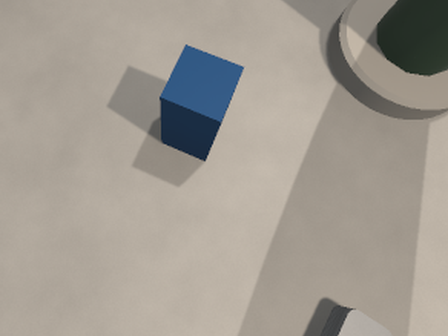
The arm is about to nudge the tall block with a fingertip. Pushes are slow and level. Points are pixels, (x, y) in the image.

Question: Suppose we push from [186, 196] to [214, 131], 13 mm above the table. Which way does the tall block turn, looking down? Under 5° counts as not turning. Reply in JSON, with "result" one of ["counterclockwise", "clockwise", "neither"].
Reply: {"result": "counterclockwise"}
